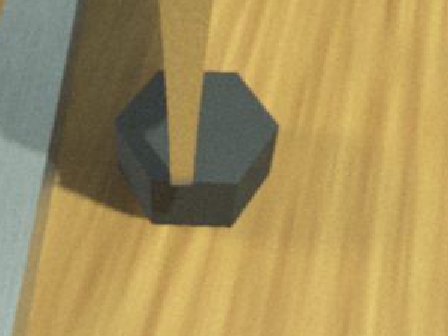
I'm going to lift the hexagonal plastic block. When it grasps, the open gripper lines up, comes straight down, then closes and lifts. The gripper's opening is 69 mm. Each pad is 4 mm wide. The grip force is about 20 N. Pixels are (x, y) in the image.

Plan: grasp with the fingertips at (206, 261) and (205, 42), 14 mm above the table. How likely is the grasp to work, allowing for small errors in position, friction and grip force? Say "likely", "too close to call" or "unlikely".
likely
